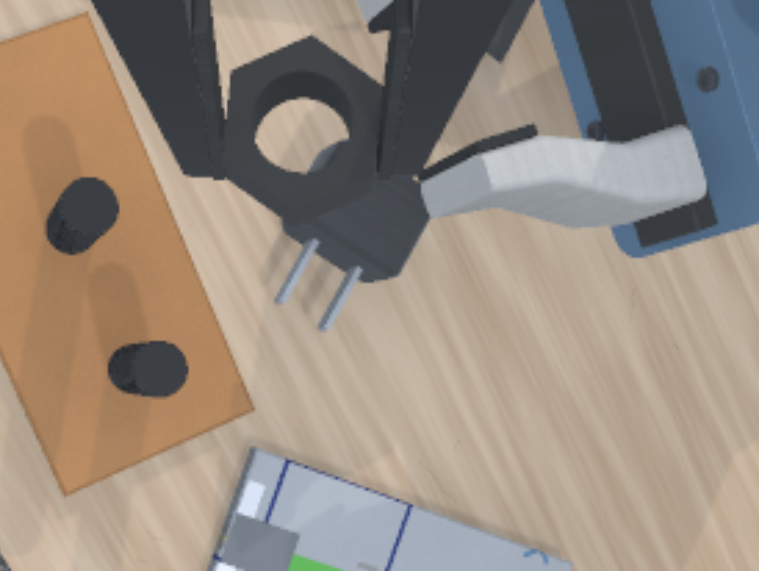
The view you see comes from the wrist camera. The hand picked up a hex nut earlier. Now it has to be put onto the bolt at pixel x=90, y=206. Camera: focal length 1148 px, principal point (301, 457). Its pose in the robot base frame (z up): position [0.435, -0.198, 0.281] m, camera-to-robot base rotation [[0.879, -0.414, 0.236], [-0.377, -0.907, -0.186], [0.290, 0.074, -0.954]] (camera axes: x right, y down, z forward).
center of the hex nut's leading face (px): (302, 146)
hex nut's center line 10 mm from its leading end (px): (302, 122)
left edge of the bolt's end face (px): (60, 205)
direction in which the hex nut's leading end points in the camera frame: [0.00, 0.03, 1.00]
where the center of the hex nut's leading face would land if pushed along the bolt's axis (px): (181, 222)
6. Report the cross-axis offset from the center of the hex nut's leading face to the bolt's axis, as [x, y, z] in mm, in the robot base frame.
[-16.0, 9.7, 0.0]
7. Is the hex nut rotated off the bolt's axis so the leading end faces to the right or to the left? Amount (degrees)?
right, 16.8 degrees
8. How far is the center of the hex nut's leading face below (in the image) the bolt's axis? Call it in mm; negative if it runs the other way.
+2.6
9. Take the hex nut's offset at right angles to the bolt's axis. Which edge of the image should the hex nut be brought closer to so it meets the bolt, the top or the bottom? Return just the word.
top
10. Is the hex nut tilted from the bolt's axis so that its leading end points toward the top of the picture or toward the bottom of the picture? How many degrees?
down, 6.1 degrees
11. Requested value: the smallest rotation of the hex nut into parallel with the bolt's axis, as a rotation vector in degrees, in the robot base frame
[12, 13, 0]
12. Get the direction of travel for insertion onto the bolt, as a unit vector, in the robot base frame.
[0.00, 0.00, -1.00]
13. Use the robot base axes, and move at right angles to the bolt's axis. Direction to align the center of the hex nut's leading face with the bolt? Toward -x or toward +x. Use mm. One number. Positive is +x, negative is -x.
-16.0
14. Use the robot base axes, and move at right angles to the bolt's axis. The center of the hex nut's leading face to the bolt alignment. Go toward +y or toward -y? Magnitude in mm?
+y, 9.7 mm
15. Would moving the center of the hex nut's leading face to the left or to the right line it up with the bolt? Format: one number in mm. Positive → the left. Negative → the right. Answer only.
+18.5
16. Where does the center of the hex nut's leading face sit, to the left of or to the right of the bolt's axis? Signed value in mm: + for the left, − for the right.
-18.5
